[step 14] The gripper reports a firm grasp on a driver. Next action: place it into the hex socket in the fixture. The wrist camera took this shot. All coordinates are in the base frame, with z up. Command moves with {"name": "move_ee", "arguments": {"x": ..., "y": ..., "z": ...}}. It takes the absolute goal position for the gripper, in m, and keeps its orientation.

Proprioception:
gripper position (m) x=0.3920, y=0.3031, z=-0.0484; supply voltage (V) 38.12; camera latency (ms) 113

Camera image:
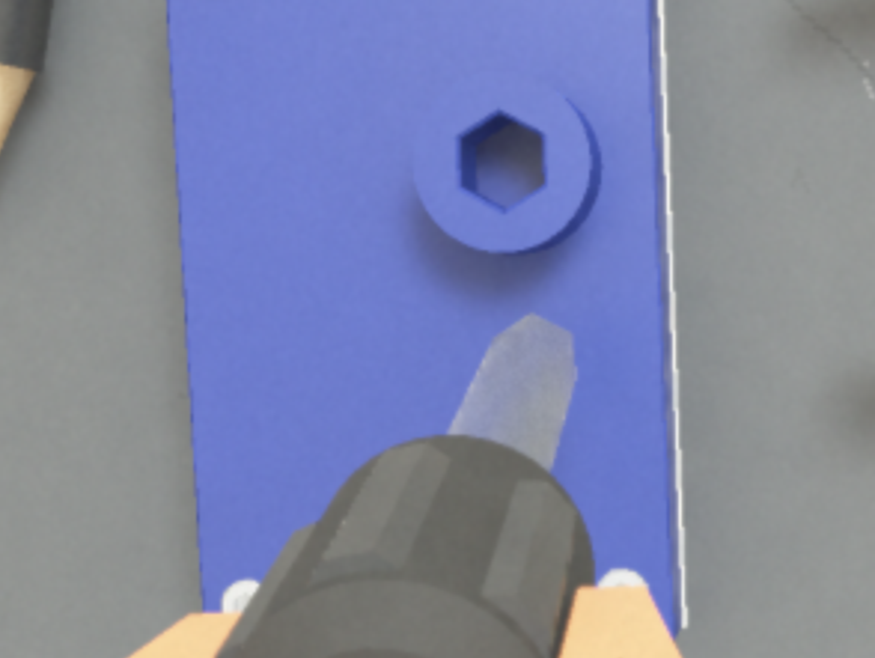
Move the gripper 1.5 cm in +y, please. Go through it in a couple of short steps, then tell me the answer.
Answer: Now at x=0.3920, y=0.3031, z=-0.0484
Move by x=0.0000, y=0.0150, z=0.0000
x: 0.3920 + 0.0000 = 0.3920
y: 0.3031 + 0.0150 = 0.3181
z: -0.0484 + 0.0000 = -0.0484
So: {"name": "move_ee", "arguments": {"x": 0.3920, "y": 0.3181, "z": -0.0484}}
